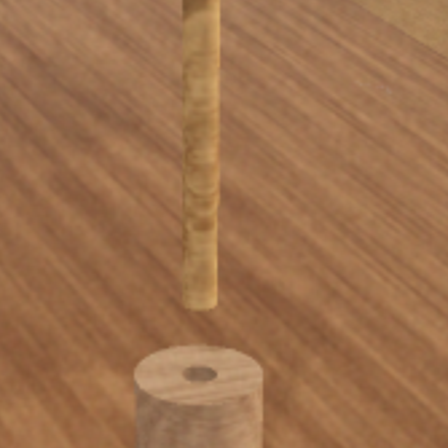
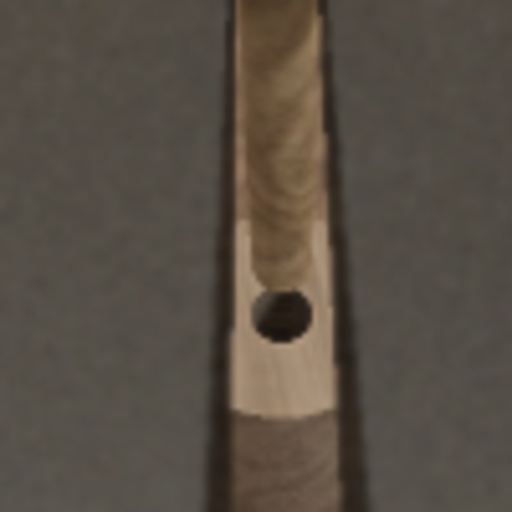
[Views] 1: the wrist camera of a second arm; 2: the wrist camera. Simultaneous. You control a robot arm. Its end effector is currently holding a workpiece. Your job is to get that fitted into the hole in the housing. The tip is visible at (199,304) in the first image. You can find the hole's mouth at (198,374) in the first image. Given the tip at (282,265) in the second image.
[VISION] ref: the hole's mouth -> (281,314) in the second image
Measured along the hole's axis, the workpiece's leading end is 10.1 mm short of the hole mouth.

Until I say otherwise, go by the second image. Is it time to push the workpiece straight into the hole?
Yes. It's lined up and straight, so slide it straight in.
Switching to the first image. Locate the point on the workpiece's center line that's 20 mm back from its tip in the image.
(200,157)
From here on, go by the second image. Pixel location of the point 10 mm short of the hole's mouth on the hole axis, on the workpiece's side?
(280,267)
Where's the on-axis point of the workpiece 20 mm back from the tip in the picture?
(280,152)
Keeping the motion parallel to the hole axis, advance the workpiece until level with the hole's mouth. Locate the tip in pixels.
(282,313)
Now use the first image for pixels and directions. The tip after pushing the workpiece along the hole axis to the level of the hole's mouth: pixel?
(199,374)
